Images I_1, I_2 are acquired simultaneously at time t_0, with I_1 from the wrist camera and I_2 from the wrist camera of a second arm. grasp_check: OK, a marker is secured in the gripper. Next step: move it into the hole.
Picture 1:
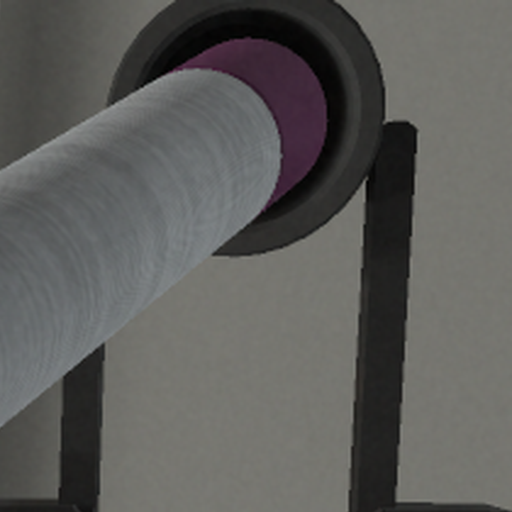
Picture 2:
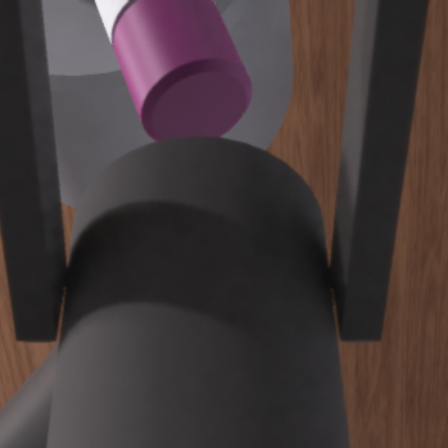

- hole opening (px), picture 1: (242, 119)
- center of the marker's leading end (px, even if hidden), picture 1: (248, 119)
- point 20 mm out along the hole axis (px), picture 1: (246, 120)
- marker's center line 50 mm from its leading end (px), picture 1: (20, 278)
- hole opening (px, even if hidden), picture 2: (198, 237)
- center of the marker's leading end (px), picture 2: (199, 110)
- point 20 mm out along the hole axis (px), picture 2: (198, 119)
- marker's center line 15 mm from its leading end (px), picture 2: (162, 23)
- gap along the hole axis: 21.9 mm
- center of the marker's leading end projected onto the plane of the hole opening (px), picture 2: (199, 238)
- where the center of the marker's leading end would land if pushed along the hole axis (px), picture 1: (243, 117)

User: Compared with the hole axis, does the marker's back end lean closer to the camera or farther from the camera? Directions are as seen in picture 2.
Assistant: closer

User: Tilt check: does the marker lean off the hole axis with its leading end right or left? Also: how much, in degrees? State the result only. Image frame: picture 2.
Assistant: right, 17°

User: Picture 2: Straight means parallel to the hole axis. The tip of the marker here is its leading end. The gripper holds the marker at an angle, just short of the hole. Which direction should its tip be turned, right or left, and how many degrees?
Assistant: Left, 17 degrees

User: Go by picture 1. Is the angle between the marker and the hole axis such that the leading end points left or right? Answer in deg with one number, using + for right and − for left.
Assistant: 17

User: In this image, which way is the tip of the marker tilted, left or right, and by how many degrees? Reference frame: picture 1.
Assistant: Right, 17 degrees
